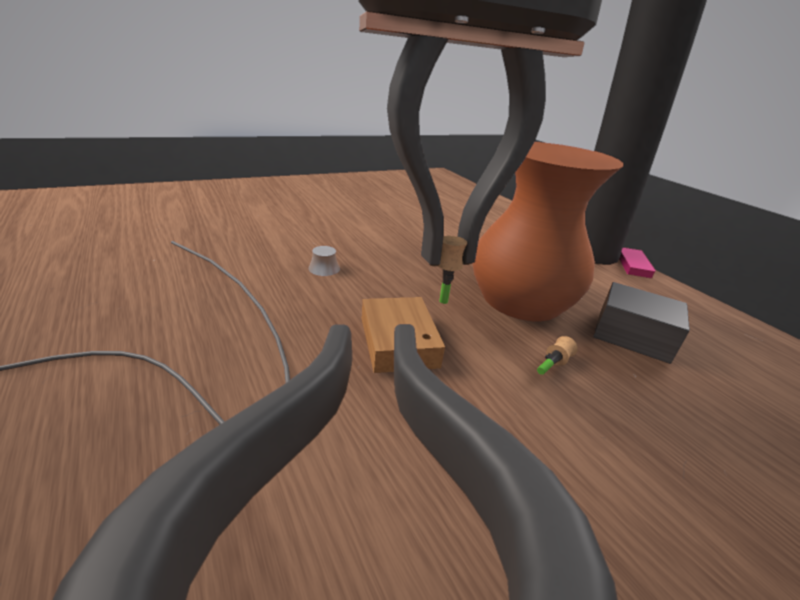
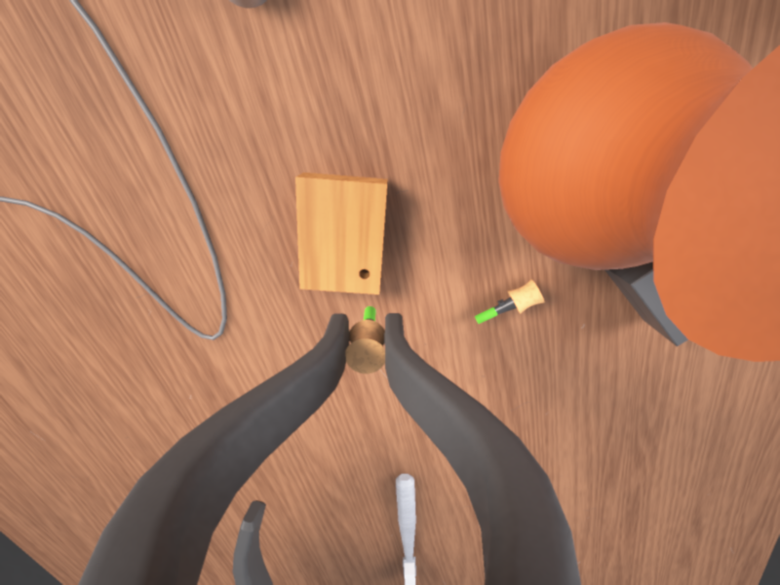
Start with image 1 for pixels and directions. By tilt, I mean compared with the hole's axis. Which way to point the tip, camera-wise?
Away from the camera.

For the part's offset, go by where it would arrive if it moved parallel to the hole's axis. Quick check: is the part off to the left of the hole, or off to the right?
It's off to the right.

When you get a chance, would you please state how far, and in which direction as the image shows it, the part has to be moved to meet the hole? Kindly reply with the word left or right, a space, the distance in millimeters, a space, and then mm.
left 6 mm

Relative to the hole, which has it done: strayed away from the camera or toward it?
toward
